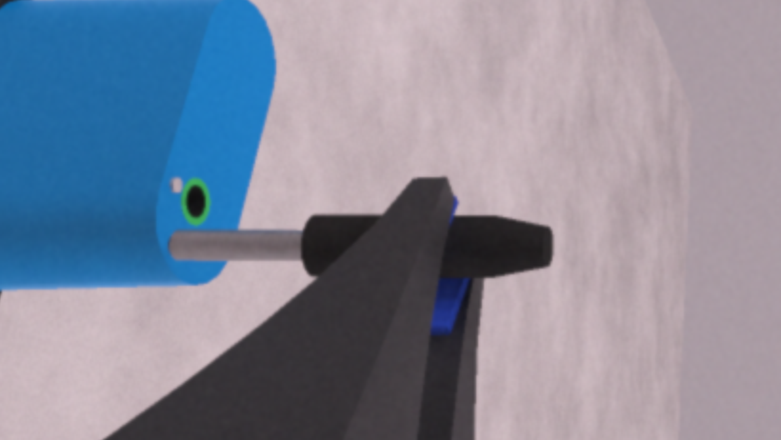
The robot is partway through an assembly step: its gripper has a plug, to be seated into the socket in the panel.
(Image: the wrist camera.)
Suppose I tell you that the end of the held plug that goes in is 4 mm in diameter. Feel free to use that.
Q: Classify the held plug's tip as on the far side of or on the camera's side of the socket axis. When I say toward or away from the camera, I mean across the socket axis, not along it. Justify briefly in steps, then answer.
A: Leading end at [174, 244], socket at [195, 201]
Gap along the axis ≈ 2.5 mm
Pushed straight in, it lands at [154, 245]
Its miss has a component of 41.4 px towards the camera
Scale that way ≈ 4.68 px/mm
Offset = 41.4 / 4.68 = 8.8 mm
Answer: Camera's side
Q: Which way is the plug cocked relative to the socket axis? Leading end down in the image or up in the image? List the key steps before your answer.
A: Leading end at [174, 244]
30 mm back along its center line: [409, 246]
If it were straight, that would be at [407, 239]
The difference has a component of 6.9 px down in the image
At about 7.74 px/mm, that's 6.9 / 7.74 = 0.9 mm
Its tail end leans asin(0.9 / 30) = 2° that way, so its leading end points up in the image
Answer: Up
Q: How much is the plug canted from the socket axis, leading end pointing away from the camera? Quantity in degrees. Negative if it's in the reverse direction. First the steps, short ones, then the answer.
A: If it were straight, the plug would be seen about 58° from end-on
It's seen about 60° from end-on
Its tail end leans 60 - 58 = 2° away from the camera, so its leading end points towards the camera
Answer: -2
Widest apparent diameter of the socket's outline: 34 px
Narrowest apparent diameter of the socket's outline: 20 px
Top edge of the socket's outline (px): [195, 184]
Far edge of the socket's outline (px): [205, 201]
